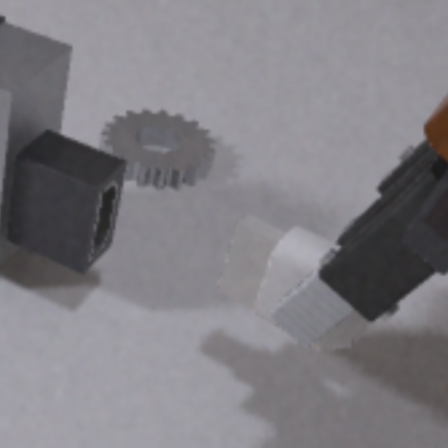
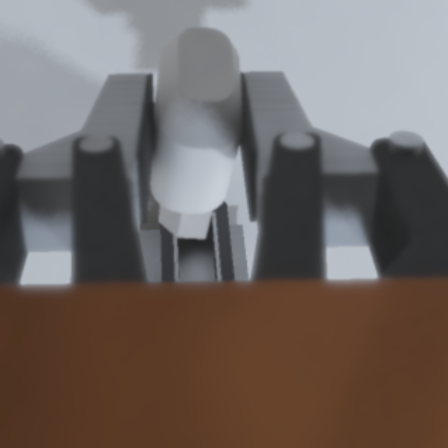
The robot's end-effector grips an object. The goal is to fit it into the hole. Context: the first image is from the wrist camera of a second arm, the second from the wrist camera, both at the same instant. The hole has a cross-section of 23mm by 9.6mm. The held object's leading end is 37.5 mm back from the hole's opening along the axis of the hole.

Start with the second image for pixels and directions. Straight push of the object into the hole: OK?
No. Swing the object's rear end 8 degrees left, pivoting on its leading end. Turn it 3 degrees counterclockwise, as seen from its rear end. Move the object 3 mm right and 5 mm away from the camera. Then slide it straight in.
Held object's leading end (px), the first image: [235, 249]
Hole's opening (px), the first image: [104, 218]
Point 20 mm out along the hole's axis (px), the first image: [167, 245]
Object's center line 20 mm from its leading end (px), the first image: [302, 284]
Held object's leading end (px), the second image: [181, 190]
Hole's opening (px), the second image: [196, 254]
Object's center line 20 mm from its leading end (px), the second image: [192, 129]
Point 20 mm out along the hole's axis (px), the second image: [195, 212]
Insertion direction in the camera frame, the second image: [0.01, 0.66, 0.75]
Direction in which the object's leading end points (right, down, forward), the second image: [-0.12, 0.66, 0.74]
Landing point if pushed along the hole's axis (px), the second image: [185, 275]
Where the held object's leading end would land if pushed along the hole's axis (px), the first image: [112, 198]
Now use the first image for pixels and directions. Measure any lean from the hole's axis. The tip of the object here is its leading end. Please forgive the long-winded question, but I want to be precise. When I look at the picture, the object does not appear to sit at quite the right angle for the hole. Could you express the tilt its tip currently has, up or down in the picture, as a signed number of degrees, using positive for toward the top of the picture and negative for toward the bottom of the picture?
+5°
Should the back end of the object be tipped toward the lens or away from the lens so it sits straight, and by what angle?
Away from the lens, 6°
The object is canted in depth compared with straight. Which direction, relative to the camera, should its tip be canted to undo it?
Toward the camera
